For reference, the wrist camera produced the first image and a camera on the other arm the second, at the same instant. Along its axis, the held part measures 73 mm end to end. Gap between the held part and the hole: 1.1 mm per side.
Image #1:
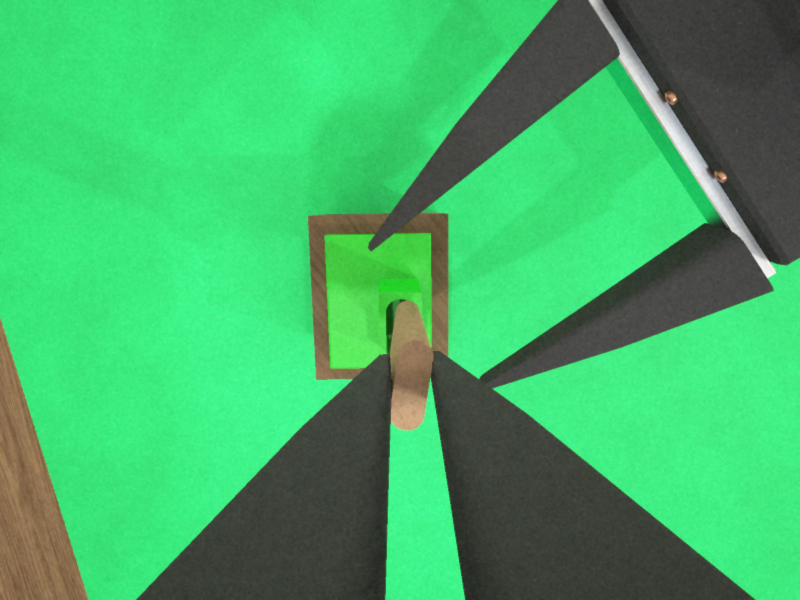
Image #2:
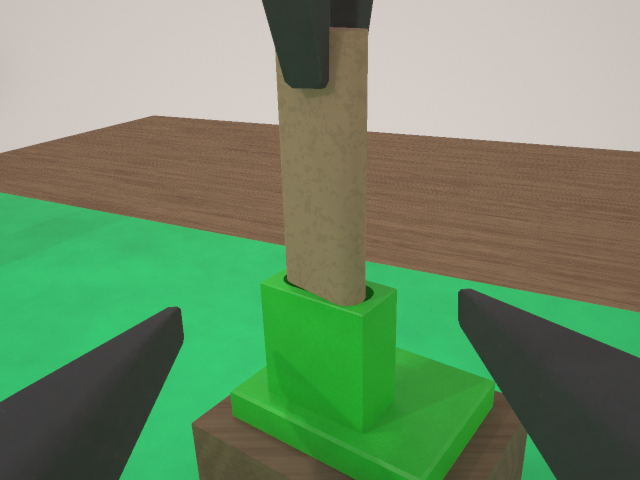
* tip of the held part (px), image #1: [404, 332]
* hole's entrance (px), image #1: [400, 332]
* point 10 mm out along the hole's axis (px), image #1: [400, 338]
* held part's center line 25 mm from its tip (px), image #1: [406, 346]
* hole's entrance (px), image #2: [327, 285]
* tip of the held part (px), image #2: [324, 286]
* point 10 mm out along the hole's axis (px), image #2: [326, 255]
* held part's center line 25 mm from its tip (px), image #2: [323, 209]
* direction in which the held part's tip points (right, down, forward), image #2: [0.03, 0.91, 0.40]
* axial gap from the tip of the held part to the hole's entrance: 0.5 mm
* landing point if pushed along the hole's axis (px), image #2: [324, 288]
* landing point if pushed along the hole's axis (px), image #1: [404, 331]
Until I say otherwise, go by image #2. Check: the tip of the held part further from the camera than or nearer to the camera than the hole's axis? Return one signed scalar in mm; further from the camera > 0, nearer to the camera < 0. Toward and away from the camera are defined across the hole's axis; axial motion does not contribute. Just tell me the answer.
-1.9
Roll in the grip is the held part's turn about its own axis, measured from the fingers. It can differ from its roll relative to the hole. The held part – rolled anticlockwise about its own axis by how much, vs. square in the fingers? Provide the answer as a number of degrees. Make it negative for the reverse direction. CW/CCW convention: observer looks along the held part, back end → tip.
-12
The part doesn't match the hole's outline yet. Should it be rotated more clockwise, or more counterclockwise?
It should be rotated more counterclockwise.
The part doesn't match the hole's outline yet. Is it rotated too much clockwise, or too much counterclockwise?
It's rotated too much clockwise.
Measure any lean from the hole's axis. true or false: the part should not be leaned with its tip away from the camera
true
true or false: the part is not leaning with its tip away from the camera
false
